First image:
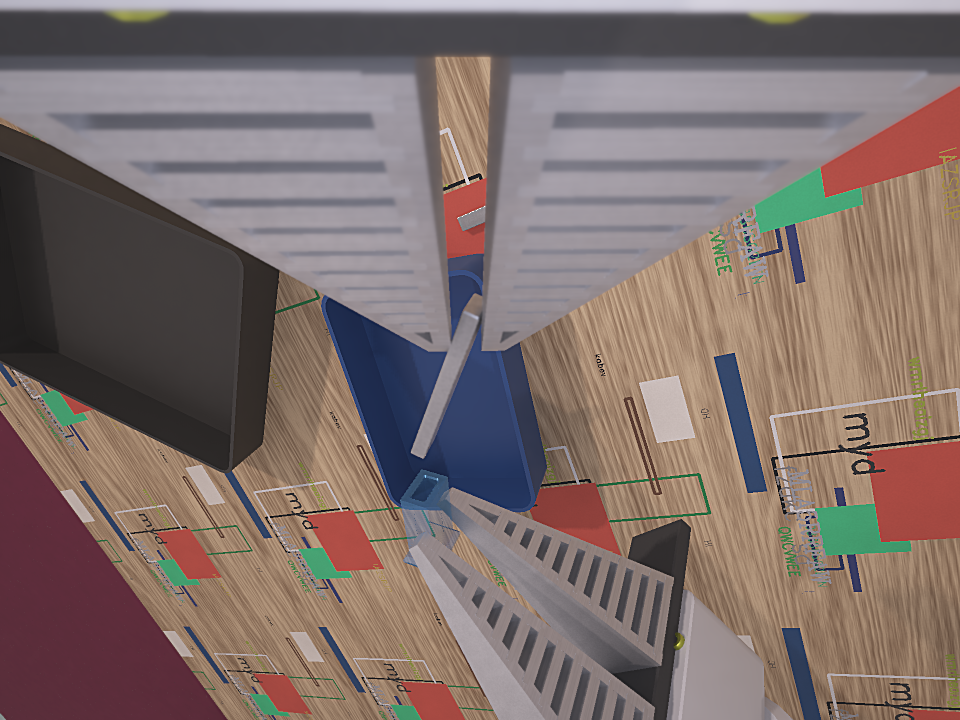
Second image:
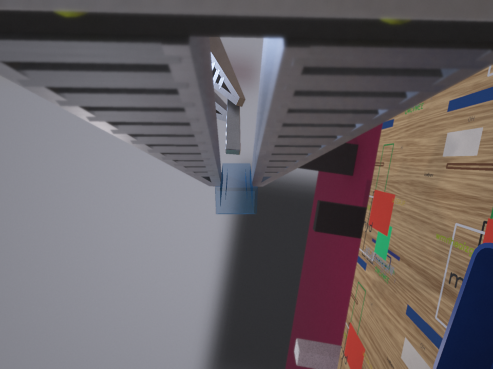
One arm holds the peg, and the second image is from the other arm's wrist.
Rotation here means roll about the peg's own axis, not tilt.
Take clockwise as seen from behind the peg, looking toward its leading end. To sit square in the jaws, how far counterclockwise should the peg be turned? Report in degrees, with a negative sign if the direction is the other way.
20
